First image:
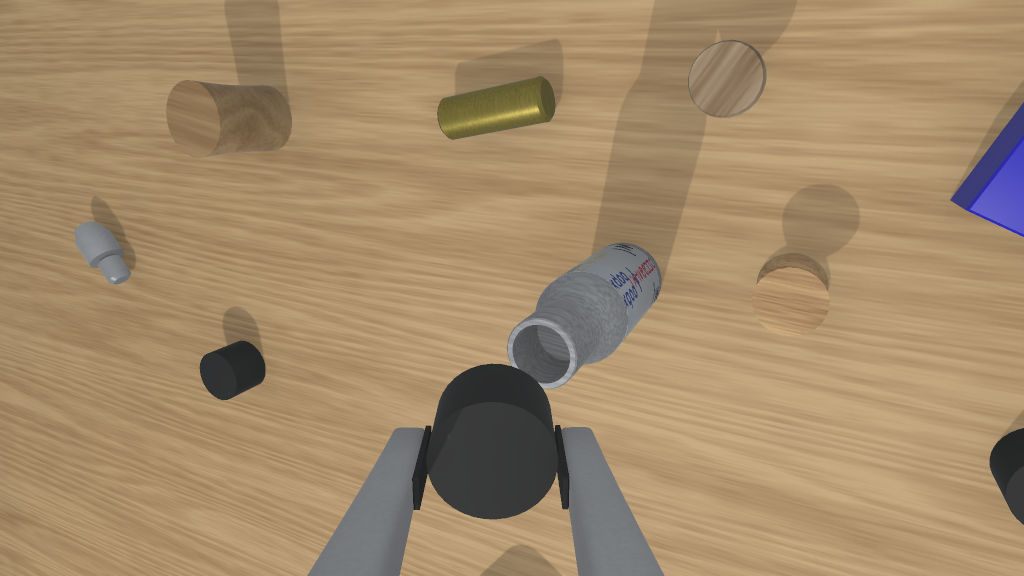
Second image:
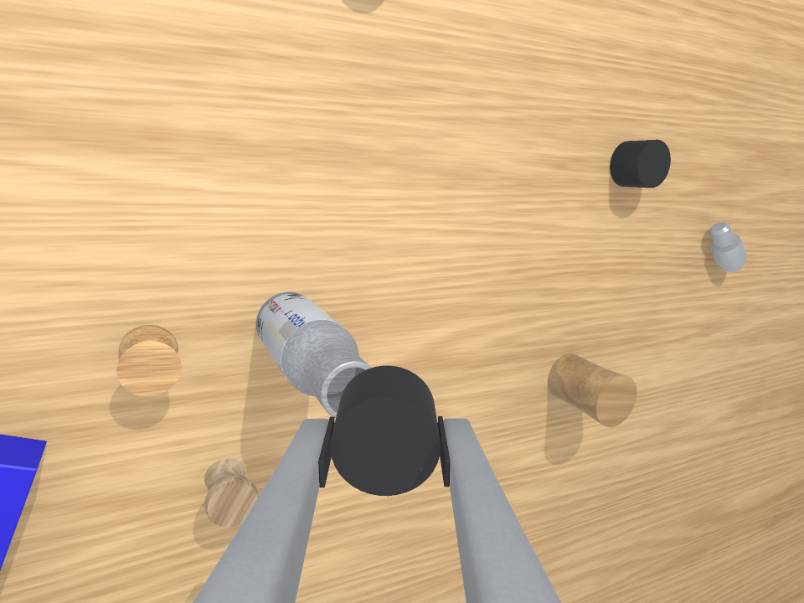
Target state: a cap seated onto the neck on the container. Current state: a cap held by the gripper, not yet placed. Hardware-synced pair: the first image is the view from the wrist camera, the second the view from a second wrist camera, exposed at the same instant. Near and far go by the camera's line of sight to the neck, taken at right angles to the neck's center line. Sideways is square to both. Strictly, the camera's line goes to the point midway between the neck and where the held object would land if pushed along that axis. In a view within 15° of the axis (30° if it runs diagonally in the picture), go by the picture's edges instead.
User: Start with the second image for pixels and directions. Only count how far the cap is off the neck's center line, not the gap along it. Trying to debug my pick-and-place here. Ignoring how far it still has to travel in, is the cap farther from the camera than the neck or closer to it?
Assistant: Closer
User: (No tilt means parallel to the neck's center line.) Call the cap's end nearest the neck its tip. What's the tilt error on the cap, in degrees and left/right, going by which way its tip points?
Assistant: 20° right
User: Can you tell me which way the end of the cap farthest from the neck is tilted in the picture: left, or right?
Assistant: Left
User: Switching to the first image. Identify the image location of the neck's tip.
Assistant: (540, 354)
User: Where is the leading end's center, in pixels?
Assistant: (494, 416)
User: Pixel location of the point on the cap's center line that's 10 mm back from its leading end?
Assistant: (493, 439)
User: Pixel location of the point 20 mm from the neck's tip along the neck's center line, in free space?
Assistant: (505, 385)
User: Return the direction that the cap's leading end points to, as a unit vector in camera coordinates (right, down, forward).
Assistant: [-0.01, -0.26, 0.96]
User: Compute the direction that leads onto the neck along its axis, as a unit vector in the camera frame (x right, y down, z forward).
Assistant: [0.42, -0.25, 0.87]
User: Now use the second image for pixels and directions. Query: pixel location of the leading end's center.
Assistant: (387, 409)
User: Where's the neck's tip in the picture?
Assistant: (351, 391)
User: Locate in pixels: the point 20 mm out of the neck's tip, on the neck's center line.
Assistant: (378, 420)
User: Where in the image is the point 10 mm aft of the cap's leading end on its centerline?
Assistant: (386, 429)
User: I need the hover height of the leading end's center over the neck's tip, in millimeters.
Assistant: 25
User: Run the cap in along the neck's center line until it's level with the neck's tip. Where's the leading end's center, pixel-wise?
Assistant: (352, 375)
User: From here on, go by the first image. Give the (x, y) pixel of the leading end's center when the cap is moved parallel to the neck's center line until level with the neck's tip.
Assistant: (538, 373)
